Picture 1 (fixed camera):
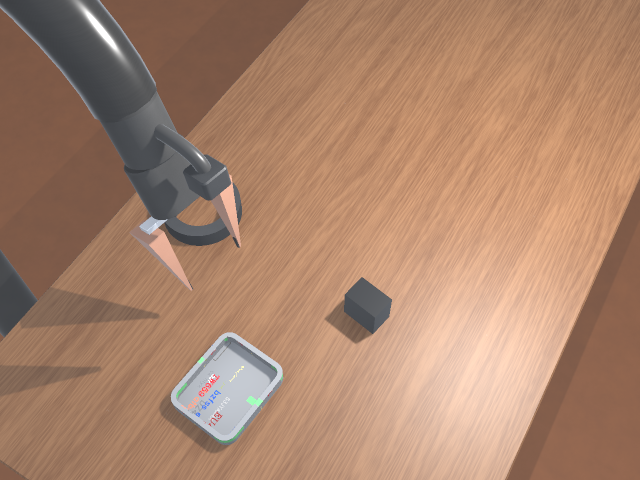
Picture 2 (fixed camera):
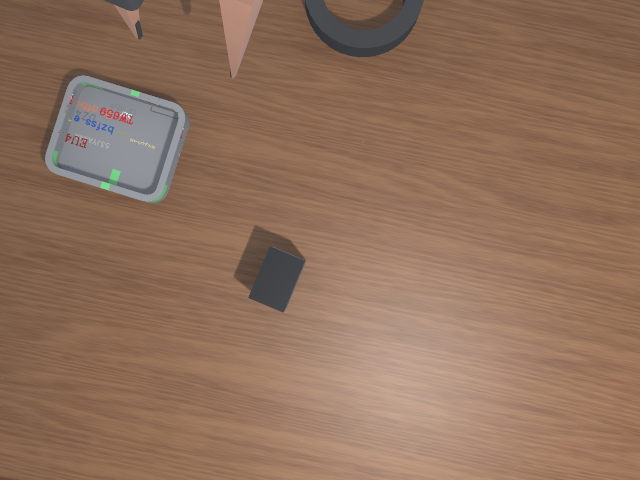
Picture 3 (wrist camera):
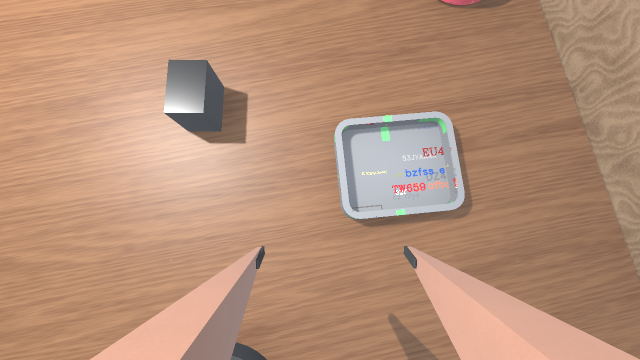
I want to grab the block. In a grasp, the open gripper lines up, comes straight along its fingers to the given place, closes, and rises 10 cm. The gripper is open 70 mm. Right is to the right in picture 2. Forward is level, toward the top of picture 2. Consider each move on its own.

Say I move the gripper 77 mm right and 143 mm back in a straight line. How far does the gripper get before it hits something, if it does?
All the way

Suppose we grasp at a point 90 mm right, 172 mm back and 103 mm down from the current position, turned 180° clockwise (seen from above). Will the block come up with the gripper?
No.

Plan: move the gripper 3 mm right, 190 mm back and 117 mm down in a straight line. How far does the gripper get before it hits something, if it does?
About 178 mm
